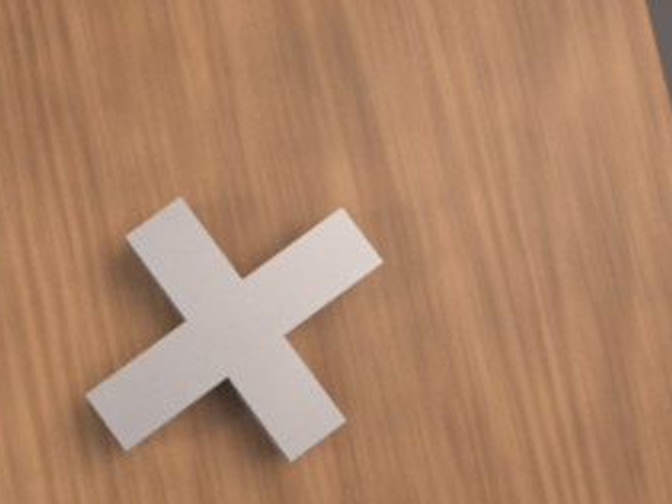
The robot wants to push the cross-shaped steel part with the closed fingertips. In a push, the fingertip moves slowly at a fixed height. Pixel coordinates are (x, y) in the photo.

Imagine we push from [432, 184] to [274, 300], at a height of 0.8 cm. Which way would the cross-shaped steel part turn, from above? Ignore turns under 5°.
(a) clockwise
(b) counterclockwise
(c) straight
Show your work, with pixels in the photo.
In the photo, it goes mostly left.
The center of mass is at [232, 329].
The push's line passes through the center of mass.
Pushing left, through the center of mass, slides it with almost no turn.
Answer: c
